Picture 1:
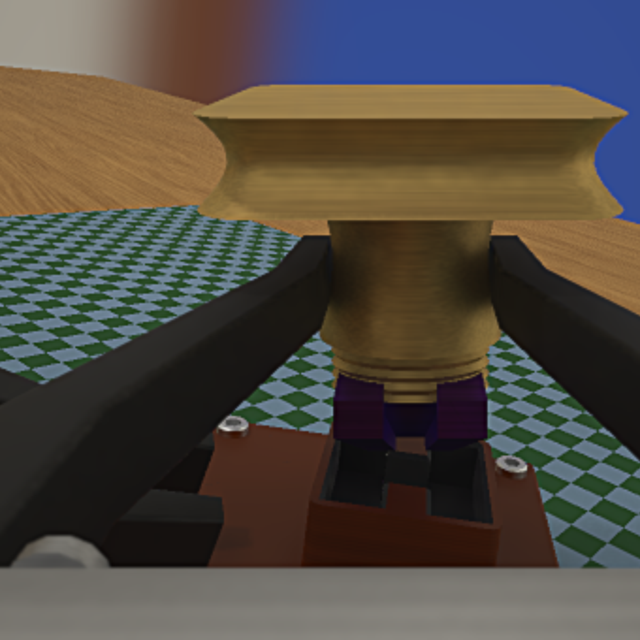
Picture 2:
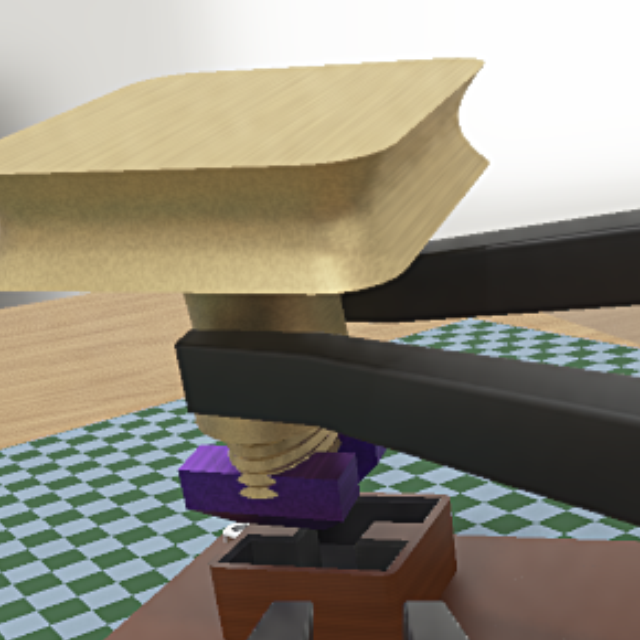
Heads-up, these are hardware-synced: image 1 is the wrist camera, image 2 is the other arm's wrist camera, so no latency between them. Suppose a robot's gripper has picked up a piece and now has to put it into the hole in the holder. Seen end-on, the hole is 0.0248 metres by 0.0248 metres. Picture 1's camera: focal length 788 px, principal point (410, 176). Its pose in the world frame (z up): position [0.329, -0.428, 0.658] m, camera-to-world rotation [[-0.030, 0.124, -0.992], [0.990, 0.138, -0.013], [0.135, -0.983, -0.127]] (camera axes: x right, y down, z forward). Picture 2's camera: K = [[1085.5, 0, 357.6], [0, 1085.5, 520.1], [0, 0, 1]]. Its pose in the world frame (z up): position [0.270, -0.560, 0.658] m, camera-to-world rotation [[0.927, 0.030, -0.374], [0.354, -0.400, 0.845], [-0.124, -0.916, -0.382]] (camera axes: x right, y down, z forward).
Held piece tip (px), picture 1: (410, 430)
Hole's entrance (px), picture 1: (408, 468)
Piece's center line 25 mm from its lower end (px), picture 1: (410, 291)
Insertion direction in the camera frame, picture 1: [-0.13, 0.98, 0.13]
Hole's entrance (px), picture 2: (333, 528)
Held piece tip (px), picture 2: (297, 503)
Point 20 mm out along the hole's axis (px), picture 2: (315, 402)
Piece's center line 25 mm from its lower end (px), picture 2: (273, 349)
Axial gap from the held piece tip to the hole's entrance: 4.2 mm
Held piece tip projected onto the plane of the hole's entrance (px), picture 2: (301, 529)
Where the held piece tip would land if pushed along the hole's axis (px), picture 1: (407, 453)

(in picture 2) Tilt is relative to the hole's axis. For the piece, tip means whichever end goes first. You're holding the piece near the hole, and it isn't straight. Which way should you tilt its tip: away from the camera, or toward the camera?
toward

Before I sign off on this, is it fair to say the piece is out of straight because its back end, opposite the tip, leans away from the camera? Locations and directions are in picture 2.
No

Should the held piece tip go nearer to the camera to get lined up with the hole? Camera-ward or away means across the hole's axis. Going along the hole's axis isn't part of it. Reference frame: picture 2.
Yes

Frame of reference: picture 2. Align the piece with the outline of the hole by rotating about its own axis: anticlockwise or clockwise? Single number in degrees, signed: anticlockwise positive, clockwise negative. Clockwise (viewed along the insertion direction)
-2

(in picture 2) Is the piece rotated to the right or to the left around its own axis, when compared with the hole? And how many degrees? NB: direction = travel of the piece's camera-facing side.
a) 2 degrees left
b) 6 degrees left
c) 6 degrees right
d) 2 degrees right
d

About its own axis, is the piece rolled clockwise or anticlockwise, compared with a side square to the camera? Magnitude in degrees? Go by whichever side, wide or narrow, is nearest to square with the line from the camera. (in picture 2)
25 degrees clockwise

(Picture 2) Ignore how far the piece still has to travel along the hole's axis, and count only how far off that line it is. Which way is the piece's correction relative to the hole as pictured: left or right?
Right

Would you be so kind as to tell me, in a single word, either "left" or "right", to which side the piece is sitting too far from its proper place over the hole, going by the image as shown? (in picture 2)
left

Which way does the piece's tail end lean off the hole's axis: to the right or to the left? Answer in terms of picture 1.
Left

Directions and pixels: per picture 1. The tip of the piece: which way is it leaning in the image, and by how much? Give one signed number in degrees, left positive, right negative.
-7°

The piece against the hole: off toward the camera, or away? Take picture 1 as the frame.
away
